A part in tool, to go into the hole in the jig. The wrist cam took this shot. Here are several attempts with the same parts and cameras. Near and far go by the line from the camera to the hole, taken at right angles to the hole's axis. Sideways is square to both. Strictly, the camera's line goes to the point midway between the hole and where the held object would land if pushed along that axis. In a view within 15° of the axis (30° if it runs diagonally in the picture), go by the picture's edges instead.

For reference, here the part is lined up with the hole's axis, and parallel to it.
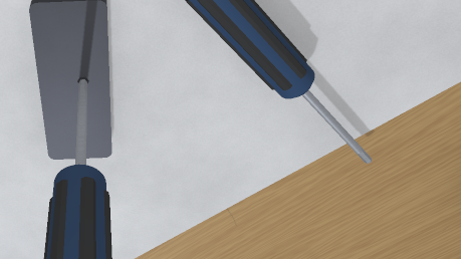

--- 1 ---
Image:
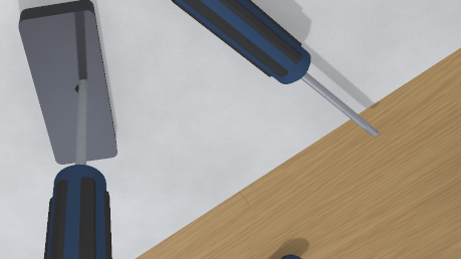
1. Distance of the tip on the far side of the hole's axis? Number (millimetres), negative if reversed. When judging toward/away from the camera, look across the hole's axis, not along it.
-4.4
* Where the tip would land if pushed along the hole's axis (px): (83, 80)
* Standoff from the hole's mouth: 1.3 mm

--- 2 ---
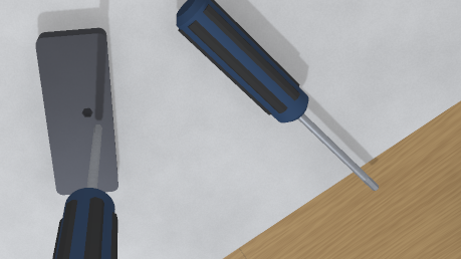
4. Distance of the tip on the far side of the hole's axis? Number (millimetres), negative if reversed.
5.8
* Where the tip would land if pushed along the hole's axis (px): (98, 124)
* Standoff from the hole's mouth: 4.1 mm

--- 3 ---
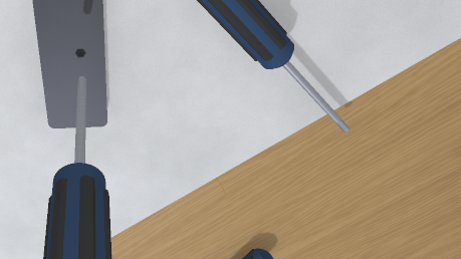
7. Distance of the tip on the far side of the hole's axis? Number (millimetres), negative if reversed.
-0.2
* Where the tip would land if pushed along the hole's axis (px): (82, 52)
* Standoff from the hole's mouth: 25.5 mm

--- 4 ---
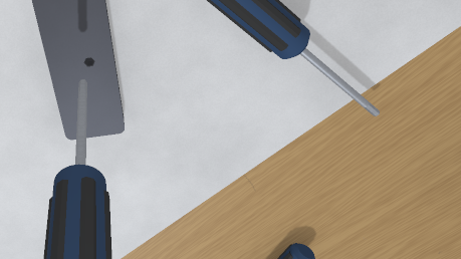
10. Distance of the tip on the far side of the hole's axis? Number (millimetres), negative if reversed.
-0.3
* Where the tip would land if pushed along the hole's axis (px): (83, 61)
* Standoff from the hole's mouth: 20.1 mm

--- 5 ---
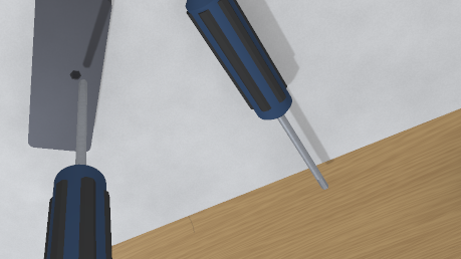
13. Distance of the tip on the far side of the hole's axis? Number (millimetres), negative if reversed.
-0.3
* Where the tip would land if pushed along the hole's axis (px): (83, 75)
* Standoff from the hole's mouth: 6.7 mm

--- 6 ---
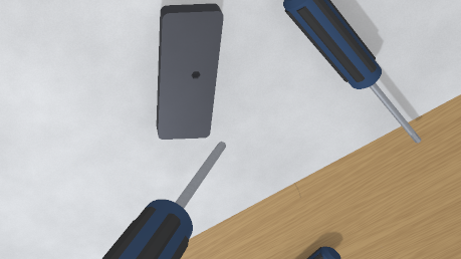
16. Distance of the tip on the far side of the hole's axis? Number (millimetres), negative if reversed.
-3.3
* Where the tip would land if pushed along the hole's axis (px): (196, 69)
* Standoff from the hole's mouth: 70.1 mm
